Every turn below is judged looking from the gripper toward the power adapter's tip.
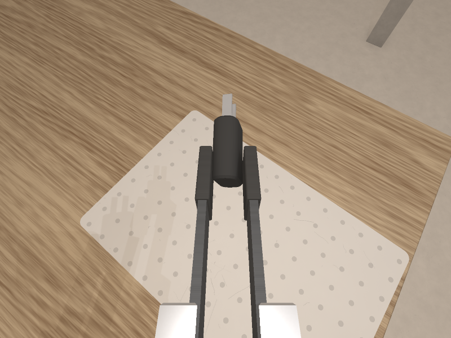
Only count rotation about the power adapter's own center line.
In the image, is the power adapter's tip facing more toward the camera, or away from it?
Away
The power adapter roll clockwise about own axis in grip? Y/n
No
